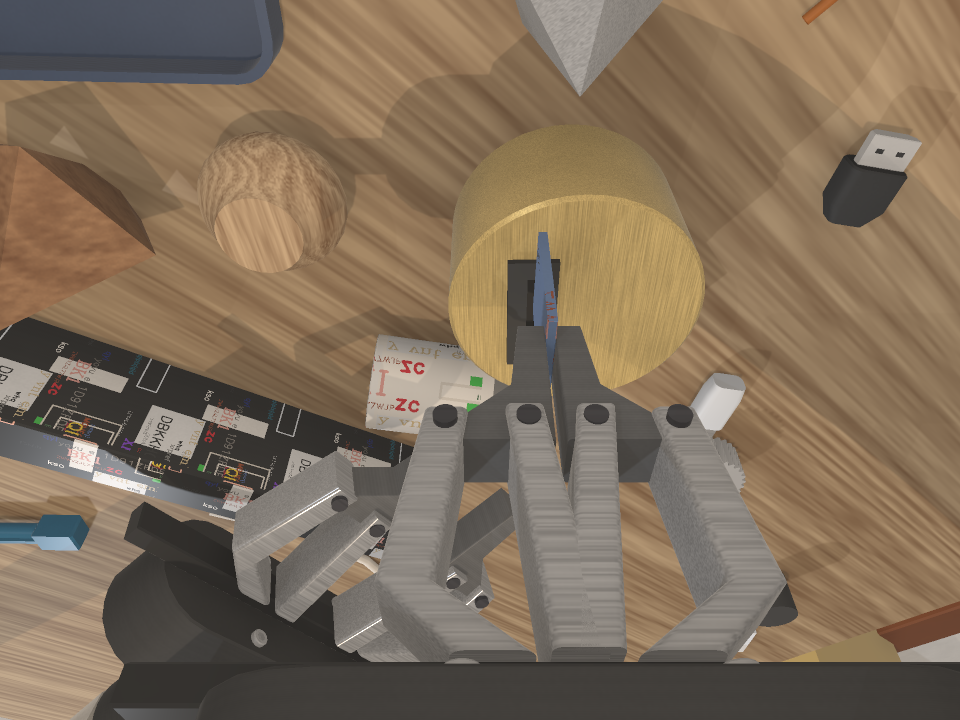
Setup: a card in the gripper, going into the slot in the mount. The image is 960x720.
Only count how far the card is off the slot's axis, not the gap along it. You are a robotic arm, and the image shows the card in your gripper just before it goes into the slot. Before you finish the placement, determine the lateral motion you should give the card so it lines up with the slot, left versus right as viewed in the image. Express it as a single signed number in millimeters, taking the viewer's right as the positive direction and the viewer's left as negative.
-3.2 mm
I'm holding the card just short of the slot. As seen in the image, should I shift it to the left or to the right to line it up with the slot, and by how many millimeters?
To the left, 3.2 mm
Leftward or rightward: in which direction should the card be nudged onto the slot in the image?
Leftward
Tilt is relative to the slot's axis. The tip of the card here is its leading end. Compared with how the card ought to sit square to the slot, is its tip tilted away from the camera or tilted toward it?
Toward it
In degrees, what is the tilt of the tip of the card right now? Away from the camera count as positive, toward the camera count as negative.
-2°
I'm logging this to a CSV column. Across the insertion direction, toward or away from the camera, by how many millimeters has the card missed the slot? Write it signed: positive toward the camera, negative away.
16.2
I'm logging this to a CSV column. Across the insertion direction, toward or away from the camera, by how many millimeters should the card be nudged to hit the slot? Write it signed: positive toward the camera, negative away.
-16.2
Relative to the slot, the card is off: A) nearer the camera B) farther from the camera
A
